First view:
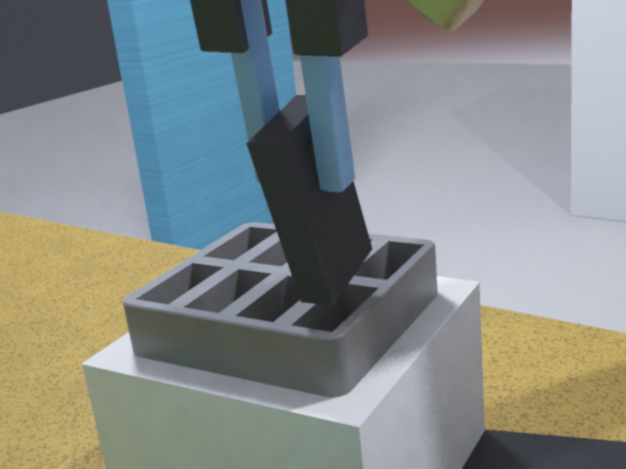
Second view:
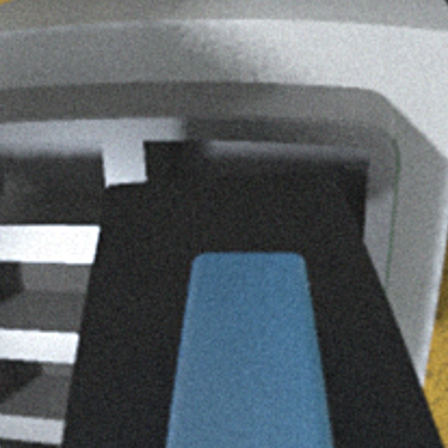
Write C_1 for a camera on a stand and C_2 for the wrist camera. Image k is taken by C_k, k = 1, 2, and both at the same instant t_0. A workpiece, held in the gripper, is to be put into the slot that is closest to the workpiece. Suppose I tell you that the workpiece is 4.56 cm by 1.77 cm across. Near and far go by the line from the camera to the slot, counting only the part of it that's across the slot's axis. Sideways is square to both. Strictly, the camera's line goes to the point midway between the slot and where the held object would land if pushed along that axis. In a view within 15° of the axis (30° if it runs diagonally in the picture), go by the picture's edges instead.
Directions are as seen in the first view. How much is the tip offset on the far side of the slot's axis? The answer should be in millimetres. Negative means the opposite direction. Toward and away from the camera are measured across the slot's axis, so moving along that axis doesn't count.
+3.8
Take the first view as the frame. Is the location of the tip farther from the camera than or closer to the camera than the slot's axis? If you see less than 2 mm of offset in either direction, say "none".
farther
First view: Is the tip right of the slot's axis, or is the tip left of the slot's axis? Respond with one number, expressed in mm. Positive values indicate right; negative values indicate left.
+2.2
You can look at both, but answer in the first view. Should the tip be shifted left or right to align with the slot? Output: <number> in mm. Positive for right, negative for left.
-2.2
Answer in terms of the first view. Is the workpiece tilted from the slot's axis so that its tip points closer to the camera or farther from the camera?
farther
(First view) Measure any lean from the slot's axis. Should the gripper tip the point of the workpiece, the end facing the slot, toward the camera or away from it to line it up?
Toward the camera
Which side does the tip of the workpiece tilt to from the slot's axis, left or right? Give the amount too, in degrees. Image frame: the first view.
right, 10°
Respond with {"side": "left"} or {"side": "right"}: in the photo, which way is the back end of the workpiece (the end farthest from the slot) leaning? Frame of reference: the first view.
{"side": "left"}
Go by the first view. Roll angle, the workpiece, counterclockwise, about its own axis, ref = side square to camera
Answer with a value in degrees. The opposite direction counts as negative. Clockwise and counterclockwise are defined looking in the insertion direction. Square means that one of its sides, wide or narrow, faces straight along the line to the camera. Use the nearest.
-36
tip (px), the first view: (338, 275)
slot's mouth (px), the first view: (336, 305)
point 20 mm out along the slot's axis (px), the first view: (332, 268)
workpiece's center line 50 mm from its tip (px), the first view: (310, 187)
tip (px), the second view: (222, 214)
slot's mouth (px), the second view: (254, 188)
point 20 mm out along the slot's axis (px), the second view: (239, 226)
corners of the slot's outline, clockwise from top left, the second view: (142, 139), (370, 149), (363, 241), (150, 228)
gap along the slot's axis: 14.3 mm
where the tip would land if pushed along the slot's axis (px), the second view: (235, 188)
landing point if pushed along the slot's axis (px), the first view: (340, 302)
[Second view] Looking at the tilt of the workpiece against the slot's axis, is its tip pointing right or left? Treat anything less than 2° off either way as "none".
left
